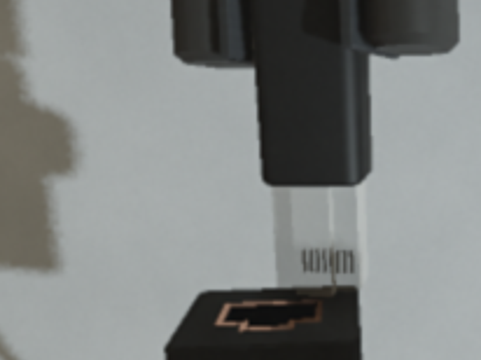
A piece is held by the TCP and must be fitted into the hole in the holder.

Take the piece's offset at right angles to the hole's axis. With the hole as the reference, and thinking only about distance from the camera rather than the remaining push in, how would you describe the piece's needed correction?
Closer to the camera
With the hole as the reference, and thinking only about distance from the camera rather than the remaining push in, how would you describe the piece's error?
Further from the camera than the target
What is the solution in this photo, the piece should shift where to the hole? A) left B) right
A
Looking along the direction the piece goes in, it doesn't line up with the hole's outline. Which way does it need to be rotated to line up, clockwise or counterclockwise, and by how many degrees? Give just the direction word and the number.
counterclockwise 11.2
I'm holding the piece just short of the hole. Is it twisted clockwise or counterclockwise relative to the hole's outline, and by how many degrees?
Clockwise, 11.2 degrees.
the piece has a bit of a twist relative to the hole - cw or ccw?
cw
